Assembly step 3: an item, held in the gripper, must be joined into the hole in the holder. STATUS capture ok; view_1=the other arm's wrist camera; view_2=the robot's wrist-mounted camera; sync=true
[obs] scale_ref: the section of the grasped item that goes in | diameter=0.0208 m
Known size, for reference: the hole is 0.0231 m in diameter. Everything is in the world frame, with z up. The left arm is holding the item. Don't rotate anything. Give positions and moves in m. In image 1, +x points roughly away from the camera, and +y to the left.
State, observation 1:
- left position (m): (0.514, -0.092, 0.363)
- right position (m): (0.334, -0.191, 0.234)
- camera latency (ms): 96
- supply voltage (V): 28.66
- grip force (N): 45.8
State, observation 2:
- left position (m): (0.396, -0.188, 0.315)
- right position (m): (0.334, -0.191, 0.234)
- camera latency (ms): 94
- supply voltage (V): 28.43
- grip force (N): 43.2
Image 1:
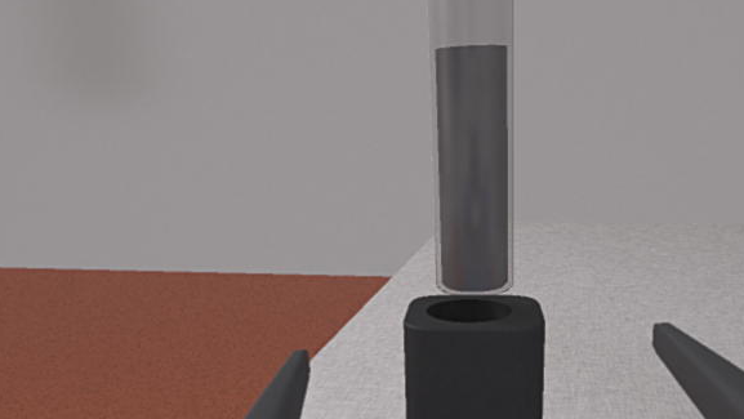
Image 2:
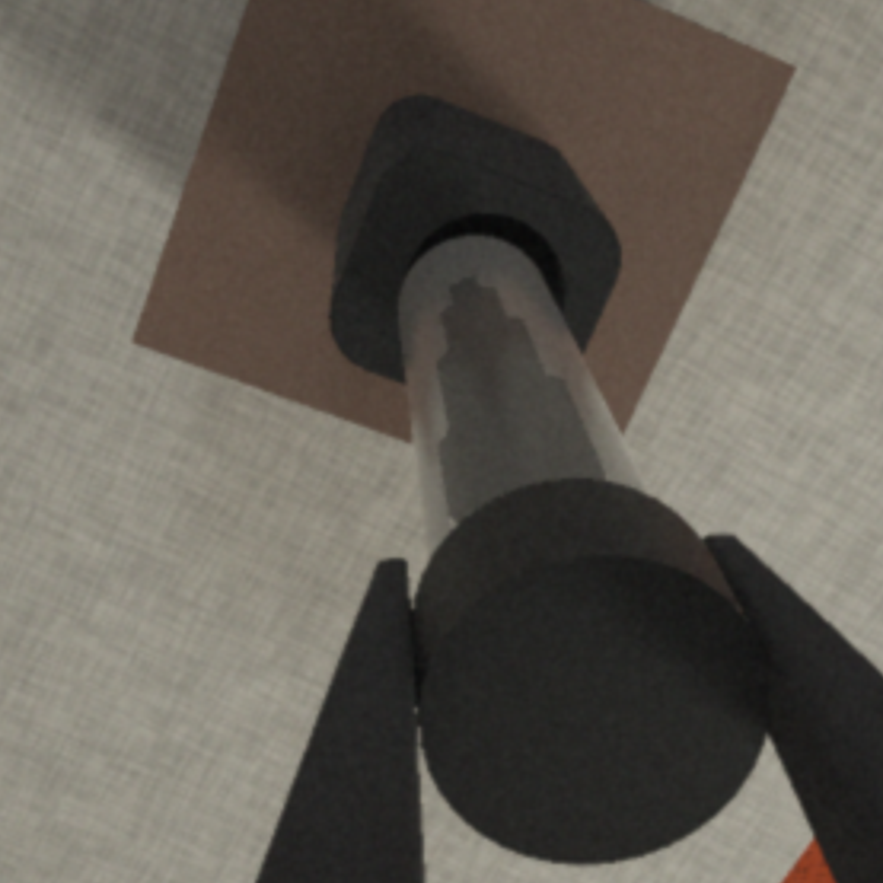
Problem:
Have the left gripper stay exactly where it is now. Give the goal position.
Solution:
(0.396, -0.188, 0.315)
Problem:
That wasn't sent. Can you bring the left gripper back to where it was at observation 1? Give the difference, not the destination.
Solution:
(0.118, 0.096, 0.048)
